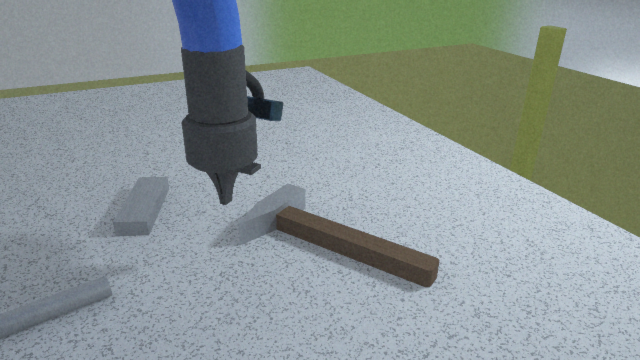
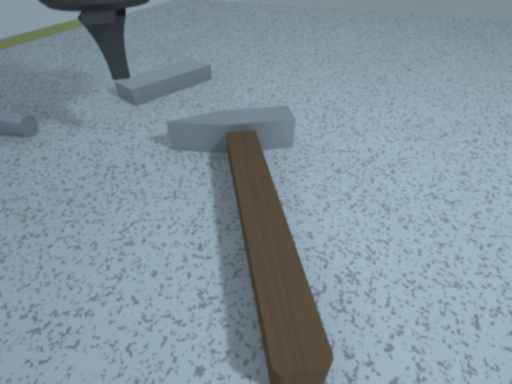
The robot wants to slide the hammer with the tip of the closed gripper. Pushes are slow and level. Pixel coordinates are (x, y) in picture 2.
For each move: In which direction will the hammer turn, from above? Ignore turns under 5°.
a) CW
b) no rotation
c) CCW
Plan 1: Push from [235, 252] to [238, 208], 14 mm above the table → b
